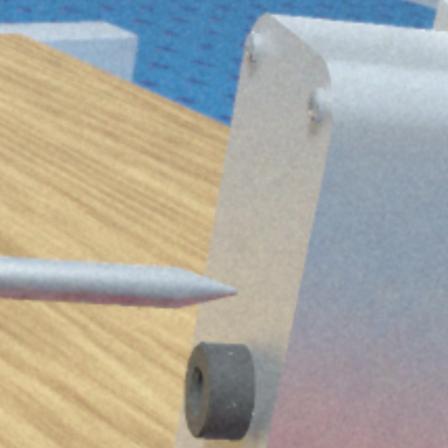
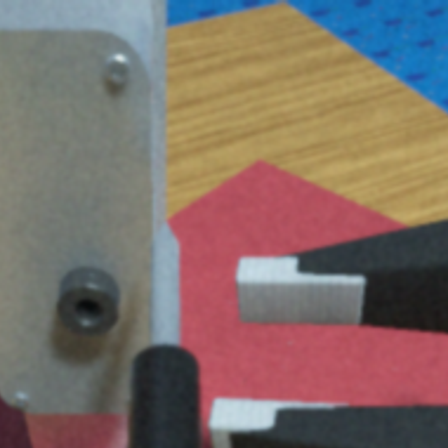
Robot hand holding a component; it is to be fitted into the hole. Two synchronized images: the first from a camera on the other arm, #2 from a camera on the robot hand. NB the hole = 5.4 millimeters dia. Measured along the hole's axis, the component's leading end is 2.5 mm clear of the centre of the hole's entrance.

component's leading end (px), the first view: (236, 292)
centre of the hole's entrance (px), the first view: (196, 390)
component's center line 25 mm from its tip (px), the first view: (36, 279)
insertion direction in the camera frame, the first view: [0.98, 0.05, 0.19]
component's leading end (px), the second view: (165, 223)
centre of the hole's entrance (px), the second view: (87, 312)
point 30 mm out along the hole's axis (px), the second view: (78, 413)
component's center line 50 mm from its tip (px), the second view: (165, 417)
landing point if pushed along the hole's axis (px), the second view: (165, 215)
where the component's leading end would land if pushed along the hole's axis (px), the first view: (256, 293)
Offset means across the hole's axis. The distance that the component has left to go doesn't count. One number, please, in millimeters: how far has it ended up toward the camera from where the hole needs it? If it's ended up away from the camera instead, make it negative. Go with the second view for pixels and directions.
+23.3 mm
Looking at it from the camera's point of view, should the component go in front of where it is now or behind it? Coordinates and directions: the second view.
behind
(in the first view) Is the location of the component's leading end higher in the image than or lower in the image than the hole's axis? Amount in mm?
higher, 13.1 mm
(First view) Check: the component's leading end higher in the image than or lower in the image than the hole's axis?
higher
